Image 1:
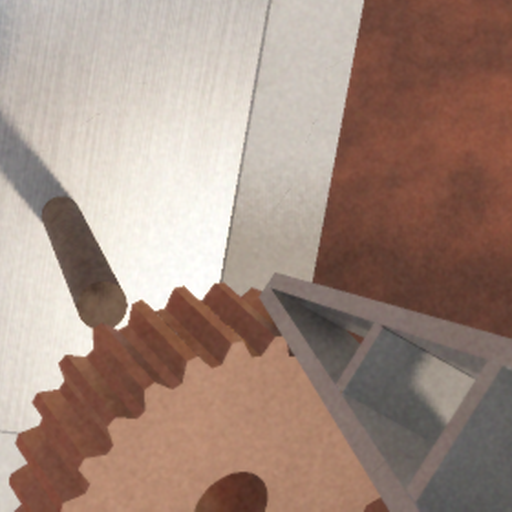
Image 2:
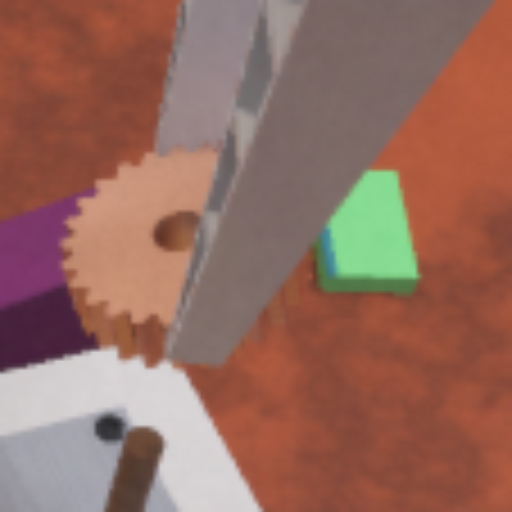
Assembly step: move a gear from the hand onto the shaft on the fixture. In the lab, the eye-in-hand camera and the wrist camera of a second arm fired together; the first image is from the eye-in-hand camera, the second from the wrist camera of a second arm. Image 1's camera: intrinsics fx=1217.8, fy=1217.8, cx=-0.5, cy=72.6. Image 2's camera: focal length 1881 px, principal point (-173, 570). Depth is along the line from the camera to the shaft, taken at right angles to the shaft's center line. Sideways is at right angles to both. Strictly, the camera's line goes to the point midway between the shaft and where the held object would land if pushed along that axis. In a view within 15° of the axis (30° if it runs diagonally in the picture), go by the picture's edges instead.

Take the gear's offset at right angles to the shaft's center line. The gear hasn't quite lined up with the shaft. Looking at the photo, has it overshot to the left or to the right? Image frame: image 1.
It has overshot to the right.
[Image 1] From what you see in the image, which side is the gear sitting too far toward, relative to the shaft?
The right
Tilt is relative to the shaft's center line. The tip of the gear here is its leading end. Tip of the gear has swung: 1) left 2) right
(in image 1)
1
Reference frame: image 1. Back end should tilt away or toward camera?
toward
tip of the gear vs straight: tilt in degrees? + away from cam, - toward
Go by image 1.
-17.2°
